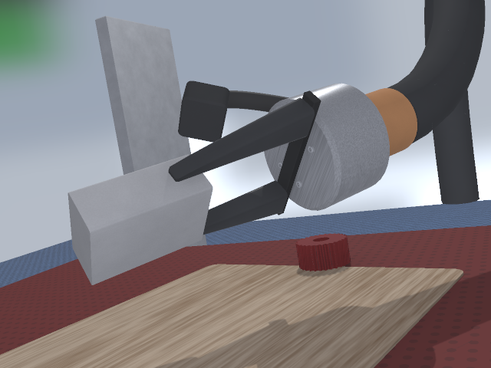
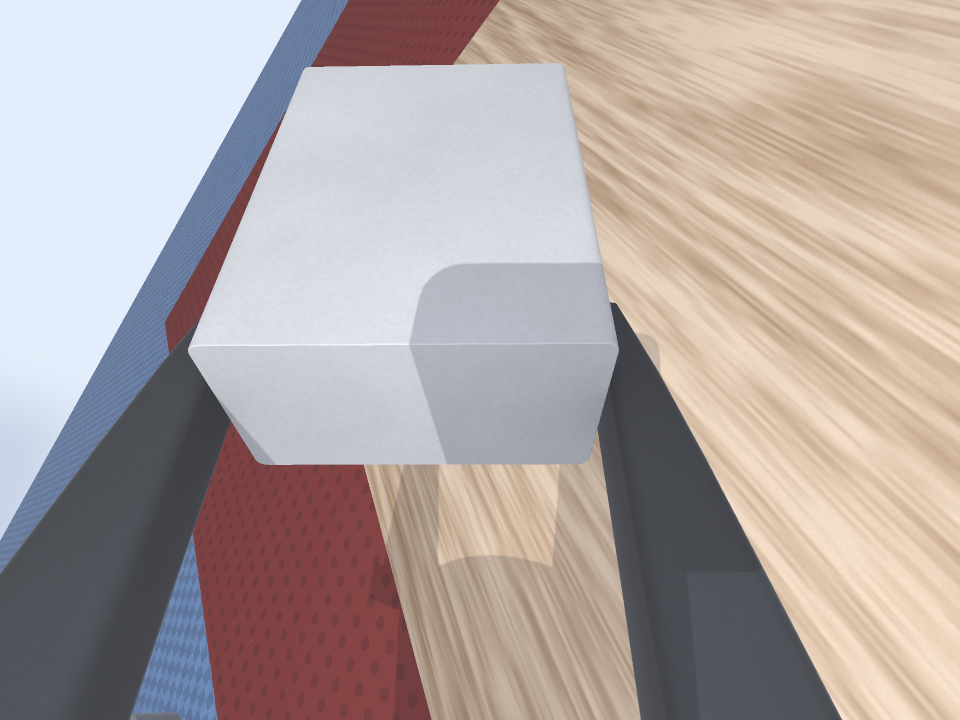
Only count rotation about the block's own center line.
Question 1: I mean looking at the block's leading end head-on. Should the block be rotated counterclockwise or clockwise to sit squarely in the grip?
Counterclockwise
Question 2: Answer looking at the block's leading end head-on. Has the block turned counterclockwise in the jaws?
No
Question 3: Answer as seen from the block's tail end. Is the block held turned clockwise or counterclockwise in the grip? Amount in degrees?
Counterclockwise, 2.1°
